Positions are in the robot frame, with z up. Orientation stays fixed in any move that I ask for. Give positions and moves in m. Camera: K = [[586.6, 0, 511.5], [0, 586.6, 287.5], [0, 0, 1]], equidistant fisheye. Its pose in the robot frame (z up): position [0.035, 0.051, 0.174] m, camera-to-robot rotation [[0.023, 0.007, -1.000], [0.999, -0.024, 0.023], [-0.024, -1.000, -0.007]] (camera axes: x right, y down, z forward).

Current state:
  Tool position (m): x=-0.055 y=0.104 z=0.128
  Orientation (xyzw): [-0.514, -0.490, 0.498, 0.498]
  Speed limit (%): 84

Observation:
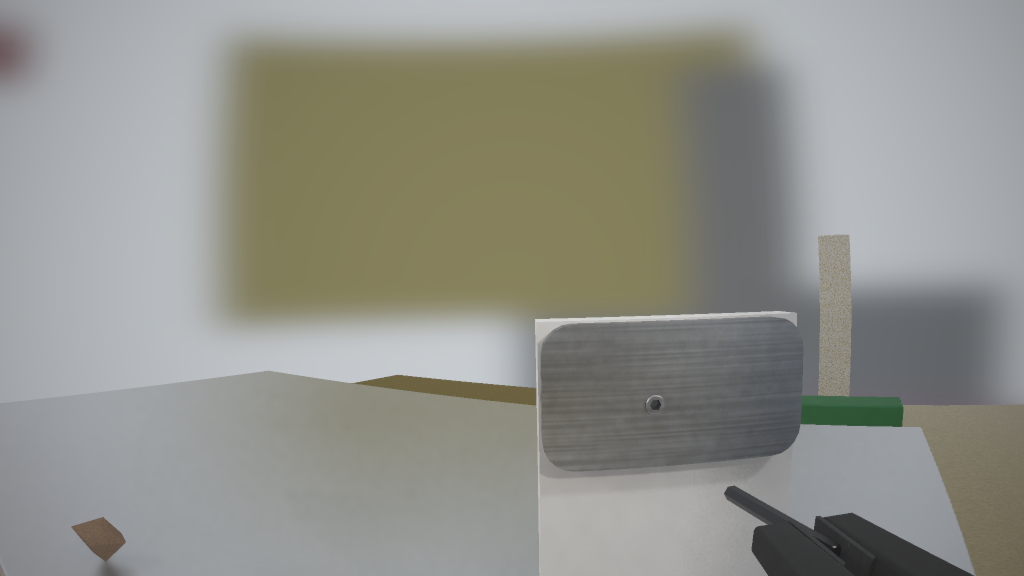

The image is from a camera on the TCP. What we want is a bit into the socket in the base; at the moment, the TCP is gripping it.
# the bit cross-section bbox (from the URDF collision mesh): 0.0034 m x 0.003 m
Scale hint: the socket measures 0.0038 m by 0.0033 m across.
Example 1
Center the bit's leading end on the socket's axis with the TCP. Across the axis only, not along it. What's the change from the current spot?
x=0.000 y=0.000 z=0.006
